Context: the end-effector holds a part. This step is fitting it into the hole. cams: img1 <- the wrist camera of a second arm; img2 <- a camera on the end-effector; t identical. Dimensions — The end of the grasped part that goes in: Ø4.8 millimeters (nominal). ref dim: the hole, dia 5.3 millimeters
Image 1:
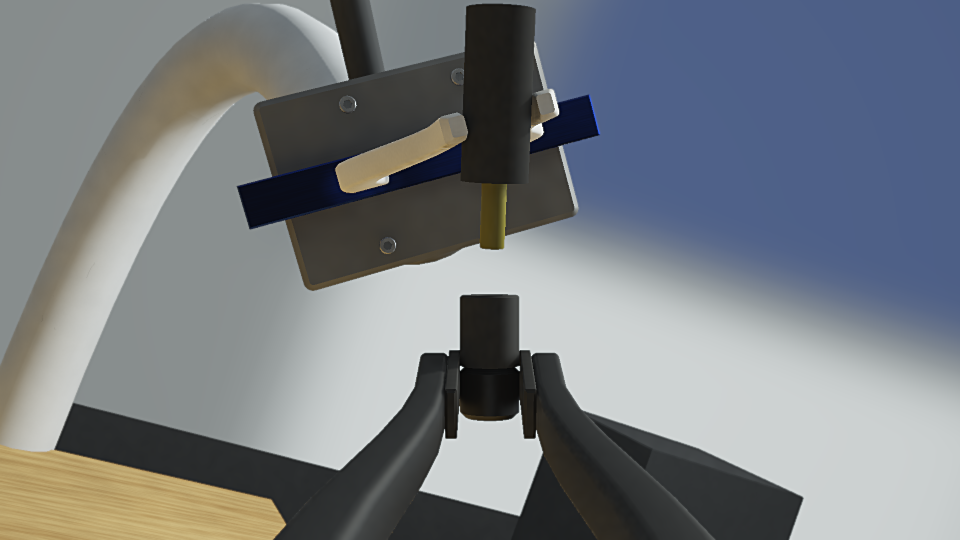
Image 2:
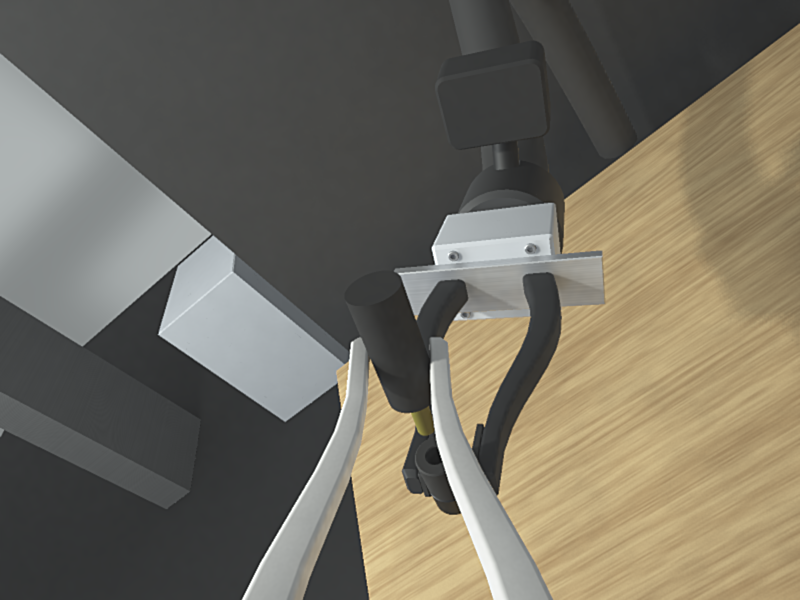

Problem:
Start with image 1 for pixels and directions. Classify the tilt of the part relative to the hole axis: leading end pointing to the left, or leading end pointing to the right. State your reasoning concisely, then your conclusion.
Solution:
Leading end at x=491, y=248
30 mm back along its center line: x=497, y=90
If it were straight, that would be at x=491, y=92
The difference has a component of 5.8 px to the right
At about 5.25 px/mm, that's 5.8 / 5.25 = 1.1 mm
Its back end leans asin(1.1 / 30) = 2° that way, so its leading end points to the left
Answer: Left

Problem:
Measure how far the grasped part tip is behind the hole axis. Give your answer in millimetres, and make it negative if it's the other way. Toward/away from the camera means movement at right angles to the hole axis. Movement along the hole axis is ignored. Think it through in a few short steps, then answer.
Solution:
Image 1: leading end at x=491, y=248, hole at x=489, y=294
Image 2: leading end at x=427, y=428, hole at x=435, y=455
Let g be the gap along the axis, d the offset away from image 1's camera, and s the offset to the right in image 1
s ≈ 0.4 mm
In image 1 it looks 9.0 mm out along the axis: 1.0 g + 0.04 d = 9.0
In image 2 it looks 6.9 mm out along the axis: 0.55 g - 0.71 d + 0.44 s = 6.9
Solving: g = 9.1 mm, d = -2.4 mm
Answer: -2.4

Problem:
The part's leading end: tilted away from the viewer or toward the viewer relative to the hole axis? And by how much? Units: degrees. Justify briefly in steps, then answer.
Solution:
Leading end at x=491, y=248
30 mm back along its center line: x=497, y=90
If it were straight, that would be at x=491, y=92
The difference has a component of 4.4 px toward the viewer
At about 1.0 px/mm, that's 4.4 / 1.0 = 4.4 mm
Its back end leans asin(4.4 / 30) = 8° that way, so its leading end points away from the viewer
Answer: 8° away

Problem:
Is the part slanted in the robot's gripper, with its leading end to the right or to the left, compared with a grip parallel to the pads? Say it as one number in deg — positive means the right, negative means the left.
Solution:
-16
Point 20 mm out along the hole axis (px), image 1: x=489, y=192
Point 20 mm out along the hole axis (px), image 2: x=415, y=412
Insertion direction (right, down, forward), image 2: [0.28, 0.70, 0.66]
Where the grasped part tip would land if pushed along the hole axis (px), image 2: x=435, y=447
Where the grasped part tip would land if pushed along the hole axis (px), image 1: x=491, y=295
